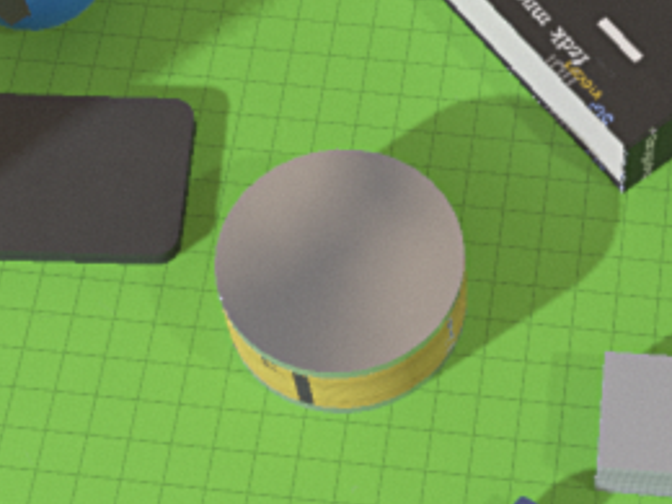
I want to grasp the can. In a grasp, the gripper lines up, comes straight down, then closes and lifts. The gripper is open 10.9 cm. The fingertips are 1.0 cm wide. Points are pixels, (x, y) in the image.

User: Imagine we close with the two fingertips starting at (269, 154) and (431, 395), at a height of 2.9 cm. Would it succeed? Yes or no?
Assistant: Yes
